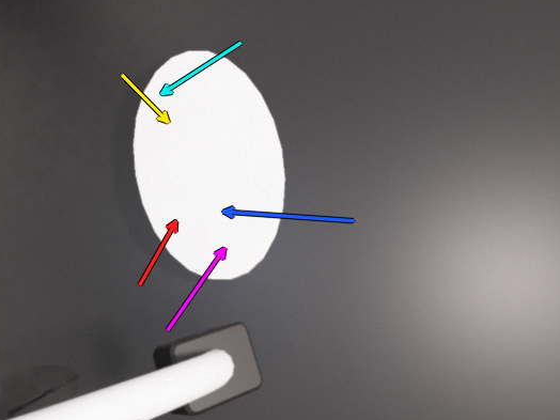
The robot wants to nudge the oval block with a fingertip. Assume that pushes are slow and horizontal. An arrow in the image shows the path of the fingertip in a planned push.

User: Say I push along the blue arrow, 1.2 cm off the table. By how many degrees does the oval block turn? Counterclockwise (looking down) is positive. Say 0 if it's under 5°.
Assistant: -19
